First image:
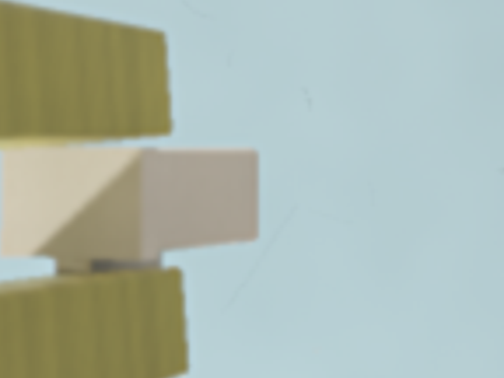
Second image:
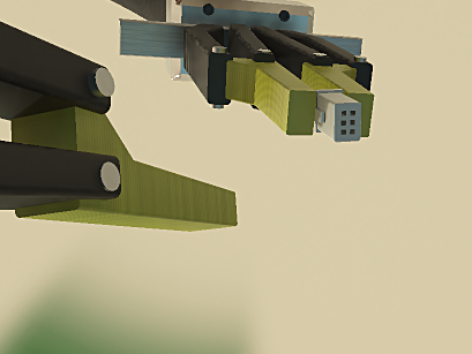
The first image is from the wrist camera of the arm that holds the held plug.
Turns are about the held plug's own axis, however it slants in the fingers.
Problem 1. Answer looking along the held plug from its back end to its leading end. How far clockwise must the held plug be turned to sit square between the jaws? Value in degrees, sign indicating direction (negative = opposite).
-5
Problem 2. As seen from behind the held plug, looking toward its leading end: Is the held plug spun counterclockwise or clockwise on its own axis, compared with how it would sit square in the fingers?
Clockwise
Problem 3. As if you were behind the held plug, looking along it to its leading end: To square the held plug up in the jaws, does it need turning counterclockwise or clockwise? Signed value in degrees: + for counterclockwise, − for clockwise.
+5
